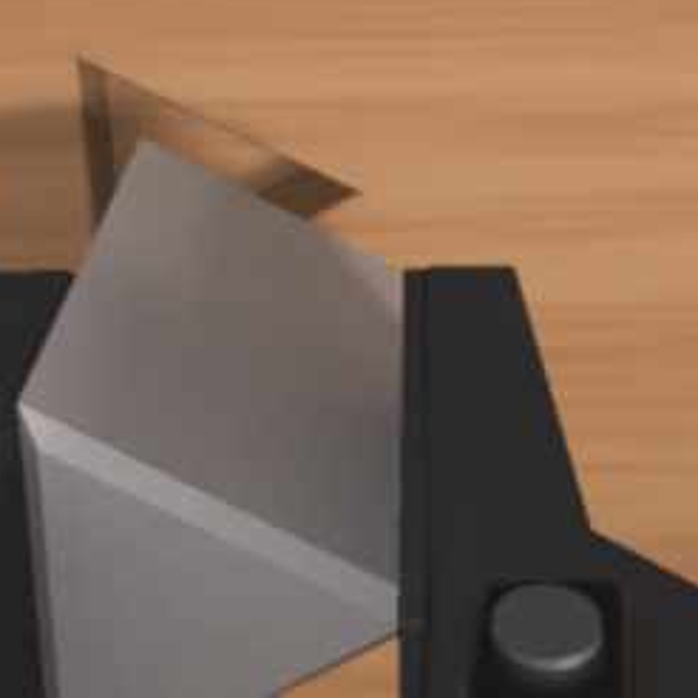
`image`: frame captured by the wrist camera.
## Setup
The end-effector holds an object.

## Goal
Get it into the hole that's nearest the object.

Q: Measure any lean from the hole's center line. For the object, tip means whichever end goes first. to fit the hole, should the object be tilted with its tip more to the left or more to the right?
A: left

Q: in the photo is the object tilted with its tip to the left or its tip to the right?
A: right

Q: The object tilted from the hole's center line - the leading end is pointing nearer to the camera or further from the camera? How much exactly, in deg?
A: further, 6.5°

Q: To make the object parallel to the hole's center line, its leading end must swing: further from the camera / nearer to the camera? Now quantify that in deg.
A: nearer, 6.5°

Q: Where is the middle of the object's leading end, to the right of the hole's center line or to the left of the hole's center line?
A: right

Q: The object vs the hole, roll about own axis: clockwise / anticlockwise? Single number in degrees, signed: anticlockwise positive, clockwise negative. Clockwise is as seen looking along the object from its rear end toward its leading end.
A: 0.0

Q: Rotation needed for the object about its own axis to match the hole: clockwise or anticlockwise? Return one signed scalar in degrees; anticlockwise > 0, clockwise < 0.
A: 0.0

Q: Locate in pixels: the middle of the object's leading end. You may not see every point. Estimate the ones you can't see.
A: (248, 283)

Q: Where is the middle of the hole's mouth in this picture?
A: (179, 197)

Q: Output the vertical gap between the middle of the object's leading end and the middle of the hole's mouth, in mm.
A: 10.6 mm

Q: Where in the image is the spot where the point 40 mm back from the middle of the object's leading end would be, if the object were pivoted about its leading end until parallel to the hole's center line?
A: (182, 690)

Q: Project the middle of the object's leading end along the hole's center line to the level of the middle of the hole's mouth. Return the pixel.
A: (259, 214)
